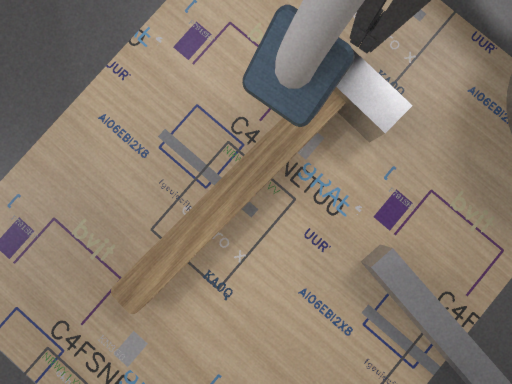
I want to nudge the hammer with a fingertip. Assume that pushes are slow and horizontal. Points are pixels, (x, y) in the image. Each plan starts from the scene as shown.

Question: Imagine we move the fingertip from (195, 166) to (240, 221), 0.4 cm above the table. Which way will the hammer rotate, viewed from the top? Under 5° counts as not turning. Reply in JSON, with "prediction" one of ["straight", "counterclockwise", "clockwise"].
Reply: {"prediction": "counterclockwise"}

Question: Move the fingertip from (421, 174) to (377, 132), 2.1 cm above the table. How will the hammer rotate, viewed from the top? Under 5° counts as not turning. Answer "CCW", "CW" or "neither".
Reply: neither

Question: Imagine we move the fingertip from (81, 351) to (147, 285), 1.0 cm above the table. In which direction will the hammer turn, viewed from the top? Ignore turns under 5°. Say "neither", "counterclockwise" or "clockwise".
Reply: neither

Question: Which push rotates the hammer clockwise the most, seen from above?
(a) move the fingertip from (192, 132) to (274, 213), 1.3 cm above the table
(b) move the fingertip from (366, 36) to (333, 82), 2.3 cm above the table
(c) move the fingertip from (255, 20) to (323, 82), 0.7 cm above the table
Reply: (c)

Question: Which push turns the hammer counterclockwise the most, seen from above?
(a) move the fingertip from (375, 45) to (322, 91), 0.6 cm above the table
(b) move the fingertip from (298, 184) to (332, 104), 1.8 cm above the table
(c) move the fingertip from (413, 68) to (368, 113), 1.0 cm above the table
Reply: (a)
